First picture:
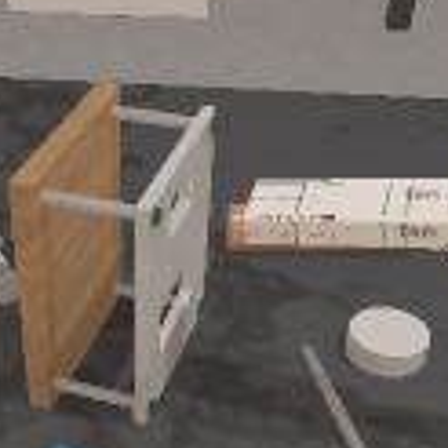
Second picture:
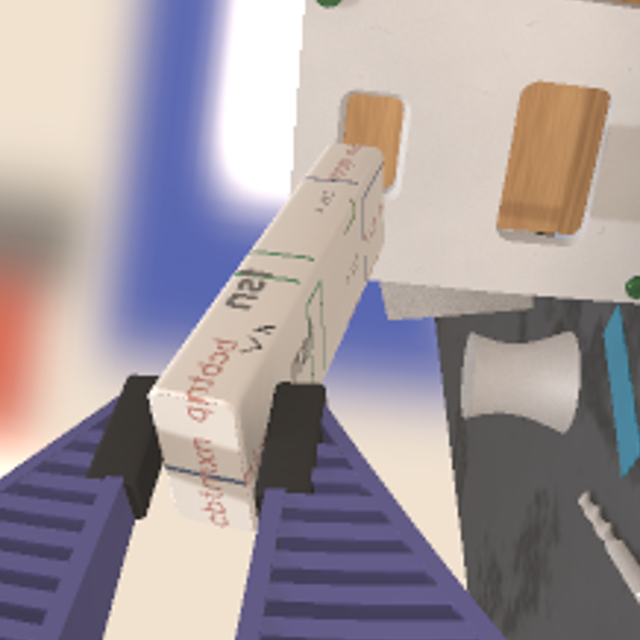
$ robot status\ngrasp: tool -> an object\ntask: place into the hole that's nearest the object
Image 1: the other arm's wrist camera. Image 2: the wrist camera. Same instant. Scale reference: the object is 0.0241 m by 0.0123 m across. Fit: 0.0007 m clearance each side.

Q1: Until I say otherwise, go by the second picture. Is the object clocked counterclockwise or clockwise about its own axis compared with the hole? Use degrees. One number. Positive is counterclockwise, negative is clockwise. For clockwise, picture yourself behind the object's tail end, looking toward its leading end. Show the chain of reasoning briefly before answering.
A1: Across its leading end, its midline runs from (329, 194) to (381, 199)
Matched to the hole, that would run from (329, 192) to (381, 202)
So it's rolled about 7° counterclockwise
Final answer: +7

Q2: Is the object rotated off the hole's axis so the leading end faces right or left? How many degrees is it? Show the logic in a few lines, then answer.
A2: Leading end at (355, 197)
50 mm back along its center line: (279, 330)
If it were straight, that would be at (336, 340)
The difference has a component of 57.5 px left
At about 6.28 px/mm, that's 57.5 / 6.28 = 9.2 mm
Its tail end leans asin(9.2 / 50) = 11° that way, so its leading end points right
Final answer: 11° right

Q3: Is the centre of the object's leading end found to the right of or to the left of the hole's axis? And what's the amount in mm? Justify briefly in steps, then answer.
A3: Leading end at (355, 197), hole at (371, 147)
Gap along the axis ≈ 26.1 mm
Pushed straight in, it lands at (362, 147)
Its miss has a component of 8.4 px left
Scale that way ≈ 4.17 px/mm
Offset = 8.4 / 4.17 = 2.0 mm
Final answer: 2.0 mm left
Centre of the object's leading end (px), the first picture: (251, 211)
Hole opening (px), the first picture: (181, 203)
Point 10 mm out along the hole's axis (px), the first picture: (207, 208)
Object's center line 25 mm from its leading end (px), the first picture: (322, 212)
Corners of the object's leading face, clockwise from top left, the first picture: (257, 179), (260, 204), (246, 244), (242, 218)
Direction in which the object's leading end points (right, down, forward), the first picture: [-0.91, -0.08, 0.41]
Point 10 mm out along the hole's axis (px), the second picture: (369, 165)
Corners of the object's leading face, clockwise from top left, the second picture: (327, 144), (381, 148), (382, 247), (332, 242)
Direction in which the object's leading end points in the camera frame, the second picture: [0.16, -0.36, 0.92]
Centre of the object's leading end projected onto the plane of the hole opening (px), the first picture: (181, 198)
